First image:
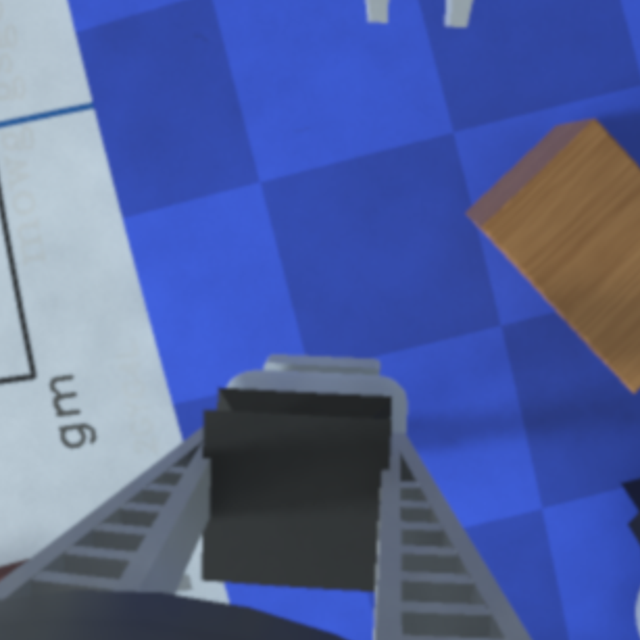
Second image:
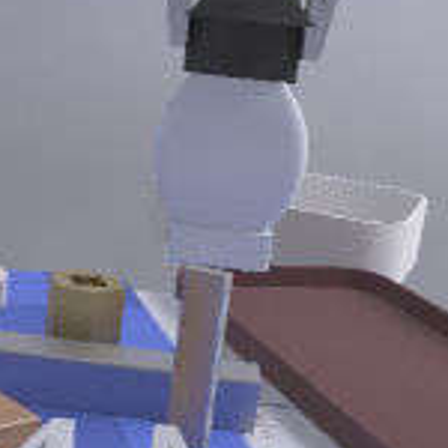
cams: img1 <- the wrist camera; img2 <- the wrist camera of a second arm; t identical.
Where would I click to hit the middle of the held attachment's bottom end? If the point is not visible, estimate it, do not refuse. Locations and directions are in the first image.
(323, 391)
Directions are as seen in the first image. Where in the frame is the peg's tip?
(316, 534)
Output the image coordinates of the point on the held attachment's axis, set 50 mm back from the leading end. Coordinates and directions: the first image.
(303, 466)
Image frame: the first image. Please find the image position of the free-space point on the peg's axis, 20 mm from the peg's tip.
(309, 566)
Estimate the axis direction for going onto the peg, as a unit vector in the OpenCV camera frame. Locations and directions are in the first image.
[0.11, -0.08, 0.99]
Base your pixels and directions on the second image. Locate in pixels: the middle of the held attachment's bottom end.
(215, 259)
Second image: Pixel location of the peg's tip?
(209, 270)
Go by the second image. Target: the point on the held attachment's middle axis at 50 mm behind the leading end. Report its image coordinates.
(244, 38)
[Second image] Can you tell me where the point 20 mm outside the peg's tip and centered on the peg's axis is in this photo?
(219, 196)
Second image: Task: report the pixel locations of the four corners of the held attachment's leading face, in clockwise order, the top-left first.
(166, 246), (263, 258), (267, 273), (164, 260)
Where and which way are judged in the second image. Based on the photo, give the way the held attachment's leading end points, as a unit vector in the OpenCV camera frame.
[-0.10, 0.97, 0.21]
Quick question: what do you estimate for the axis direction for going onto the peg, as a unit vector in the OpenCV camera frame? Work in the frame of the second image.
[-0.11, 0.96, 0.25]
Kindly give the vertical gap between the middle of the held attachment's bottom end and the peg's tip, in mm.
12.6 mm
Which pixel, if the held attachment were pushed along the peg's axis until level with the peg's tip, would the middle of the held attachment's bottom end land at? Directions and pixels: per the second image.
(208, 311)
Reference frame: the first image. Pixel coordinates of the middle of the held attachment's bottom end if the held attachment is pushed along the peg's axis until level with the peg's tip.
(327, 378)
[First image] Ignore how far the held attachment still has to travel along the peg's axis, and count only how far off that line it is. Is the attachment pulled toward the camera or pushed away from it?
pulled
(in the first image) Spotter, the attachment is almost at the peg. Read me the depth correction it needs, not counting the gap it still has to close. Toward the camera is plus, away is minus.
-35.5 mm
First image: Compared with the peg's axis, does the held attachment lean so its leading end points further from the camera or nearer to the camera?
Nearer
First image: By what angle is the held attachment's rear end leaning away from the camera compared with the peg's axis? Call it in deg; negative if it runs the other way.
1.9
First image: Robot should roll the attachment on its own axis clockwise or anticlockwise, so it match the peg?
clockwise
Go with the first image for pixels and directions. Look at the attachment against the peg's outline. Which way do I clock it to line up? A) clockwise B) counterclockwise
A
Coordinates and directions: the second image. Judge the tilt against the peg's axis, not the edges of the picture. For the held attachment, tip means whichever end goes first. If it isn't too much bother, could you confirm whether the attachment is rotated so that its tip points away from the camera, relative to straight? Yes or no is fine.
No
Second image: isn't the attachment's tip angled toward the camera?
yes
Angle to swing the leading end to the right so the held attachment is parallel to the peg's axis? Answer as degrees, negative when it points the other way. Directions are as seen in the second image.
-0.5
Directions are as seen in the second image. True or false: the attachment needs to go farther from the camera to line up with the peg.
True
